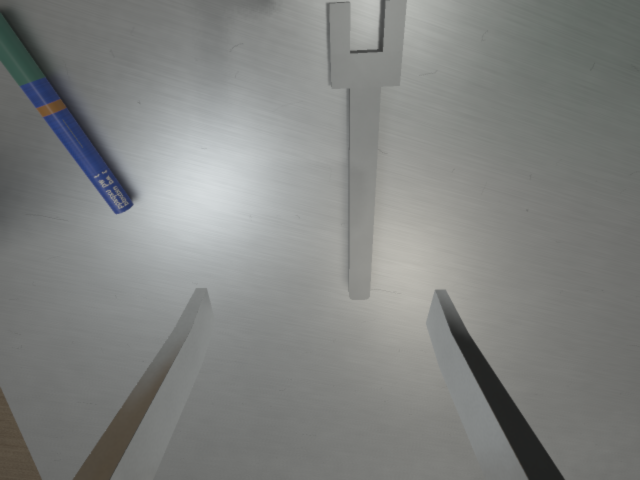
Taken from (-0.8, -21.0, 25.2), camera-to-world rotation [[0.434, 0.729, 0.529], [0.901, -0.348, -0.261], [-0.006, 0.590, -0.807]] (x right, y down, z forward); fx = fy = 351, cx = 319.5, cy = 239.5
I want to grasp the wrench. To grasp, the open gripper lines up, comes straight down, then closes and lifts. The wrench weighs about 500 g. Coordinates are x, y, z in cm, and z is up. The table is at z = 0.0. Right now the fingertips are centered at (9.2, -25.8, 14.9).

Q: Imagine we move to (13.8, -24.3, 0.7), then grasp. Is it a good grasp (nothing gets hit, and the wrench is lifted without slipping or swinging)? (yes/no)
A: yes

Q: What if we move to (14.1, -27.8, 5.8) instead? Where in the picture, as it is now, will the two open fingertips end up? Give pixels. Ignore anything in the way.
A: (261, 263) and (390, 264)

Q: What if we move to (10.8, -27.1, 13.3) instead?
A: (218, 310) and (406, 311)

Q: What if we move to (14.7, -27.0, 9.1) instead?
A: (270, 298) and (413, 299)

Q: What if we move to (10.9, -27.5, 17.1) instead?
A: (189, 385) and (414, 386)

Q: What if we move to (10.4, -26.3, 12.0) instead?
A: (233, 282) and (414, 283)

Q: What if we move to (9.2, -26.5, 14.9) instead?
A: (198, 310) and (414, 311)

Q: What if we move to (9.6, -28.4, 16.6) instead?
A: (156, 364) and (382, 365)

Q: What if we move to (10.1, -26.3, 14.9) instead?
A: (214, 321) and (425, 323)
